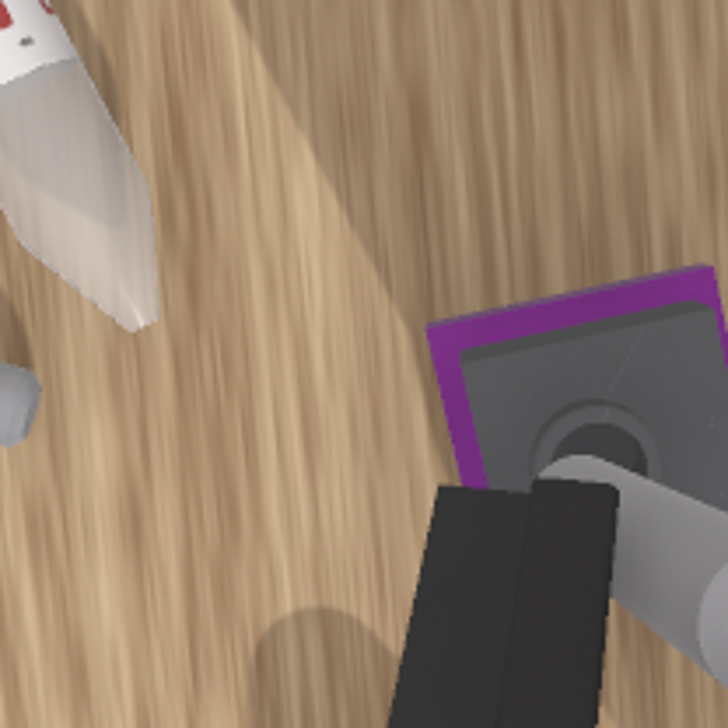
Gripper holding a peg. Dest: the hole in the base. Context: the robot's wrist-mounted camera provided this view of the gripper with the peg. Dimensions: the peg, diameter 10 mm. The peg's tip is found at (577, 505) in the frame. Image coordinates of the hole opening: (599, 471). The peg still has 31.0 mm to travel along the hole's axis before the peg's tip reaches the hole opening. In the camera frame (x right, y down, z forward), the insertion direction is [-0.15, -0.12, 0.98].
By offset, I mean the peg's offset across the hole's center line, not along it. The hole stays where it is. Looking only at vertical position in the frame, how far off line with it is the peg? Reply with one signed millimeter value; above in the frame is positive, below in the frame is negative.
+0.9 mm
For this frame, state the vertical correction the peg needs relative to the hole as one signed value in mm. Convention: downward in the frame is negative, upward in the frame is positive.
-0.9 mm
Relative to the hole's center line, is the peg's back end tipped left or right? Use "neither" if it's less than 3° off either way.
Right
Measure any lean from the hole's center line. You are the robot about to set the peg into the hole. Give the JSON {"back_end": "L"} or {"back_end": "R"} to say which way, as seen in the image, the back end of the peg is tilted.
{"back_end": "R"}
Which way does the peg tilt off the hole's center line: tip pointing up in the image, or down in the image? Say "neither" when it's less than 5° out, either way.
neither
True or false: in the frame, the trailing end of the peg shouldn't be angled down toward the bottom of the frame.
False
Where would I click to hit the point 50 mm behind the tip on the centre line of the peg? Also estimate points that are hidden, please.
(682, 567)
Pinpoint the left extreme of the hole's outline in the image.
(549, 472)
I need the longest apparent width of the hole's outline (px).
99 px
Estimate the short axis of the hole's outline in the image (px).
97 px
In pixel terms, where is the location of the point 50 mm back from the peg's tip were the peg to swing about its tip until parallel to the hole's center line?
(618, 603)
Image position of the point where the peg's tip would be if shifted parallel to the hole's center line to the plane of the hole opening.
(561, 464)
